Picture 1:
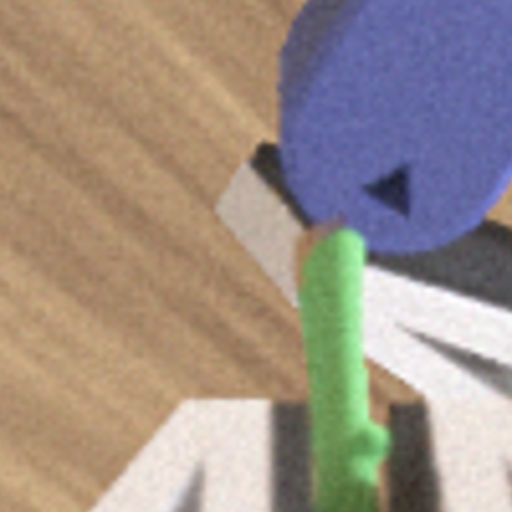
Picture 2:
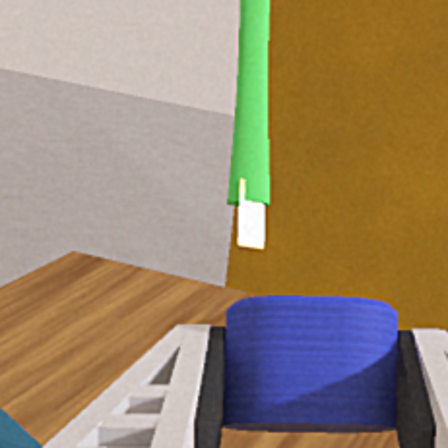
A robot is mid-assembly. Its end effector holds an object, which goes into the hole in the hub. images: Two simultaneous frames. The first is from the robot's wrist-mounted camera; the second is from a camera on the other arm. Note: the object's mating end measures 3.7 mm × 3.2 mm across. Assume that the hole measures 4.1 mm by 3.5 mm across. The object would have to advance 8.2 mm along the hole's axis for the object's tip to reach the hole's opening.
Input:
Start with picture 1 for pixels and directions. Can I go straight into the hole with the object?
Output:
Not yet. Move the object 4.4 mm to the right. Then push it straight in.
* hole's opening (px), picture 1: (391, 191)
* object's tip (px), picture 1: (327, 237)
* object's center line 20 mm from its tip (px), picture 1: (335, 355)
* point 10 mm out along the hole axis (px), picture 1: (398, 242)
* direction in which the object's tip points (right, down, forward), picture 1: [-0.05, -0.34, 0.94]
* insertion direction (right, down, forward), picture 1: [-0.05, -0.34, 0.94]
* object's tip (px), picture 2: (247, 248)
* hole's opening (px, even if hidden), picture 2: (263, 303)
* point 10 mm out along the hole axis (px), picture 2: (265, 229)
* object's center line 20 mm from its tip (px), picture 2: (251, 108)
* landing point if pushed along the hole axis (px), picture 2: (245, 307)
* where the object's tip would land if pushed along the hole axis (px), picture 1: (325, 195)
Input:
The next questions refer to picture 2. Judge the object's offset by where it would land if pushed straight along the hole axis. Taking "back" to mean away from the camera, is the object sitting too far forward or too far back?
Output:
too far back
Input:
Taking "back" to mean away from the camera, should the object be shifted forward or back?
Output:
forward
